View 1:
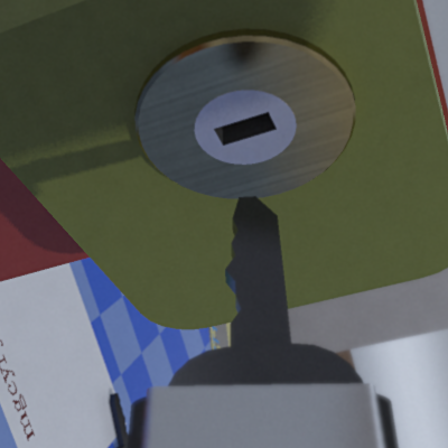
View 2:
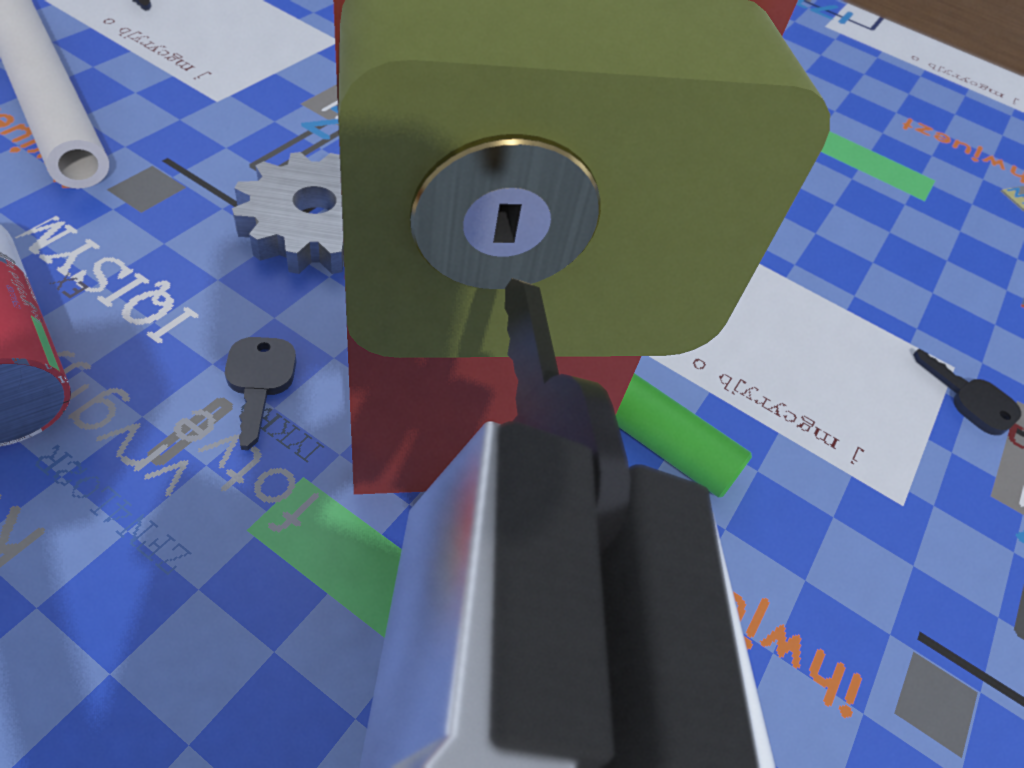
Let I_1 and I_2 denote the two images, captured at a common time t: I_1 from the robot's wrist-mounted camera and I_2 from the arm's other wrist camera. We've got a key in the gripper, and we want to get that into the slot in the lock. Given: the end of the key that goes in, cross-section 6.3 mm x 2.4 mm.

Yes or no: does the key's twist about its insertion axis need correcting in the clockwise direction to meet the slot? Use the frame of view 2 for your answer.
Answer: No
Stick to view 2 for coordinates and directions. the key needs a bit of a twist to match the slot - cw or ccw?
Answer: ccw
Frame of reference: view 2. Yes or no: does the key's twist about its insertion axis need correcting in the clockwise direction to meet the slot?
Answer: No
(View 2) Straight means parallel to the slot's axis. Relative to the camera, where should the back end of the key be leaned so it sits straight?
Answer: Away from the camera
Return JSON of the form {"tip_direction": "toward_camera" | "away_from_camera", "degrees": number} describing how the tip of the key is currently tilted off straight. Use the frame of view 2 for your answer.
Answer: {"tip_direction": "away_from_camera", "degrees": 2}
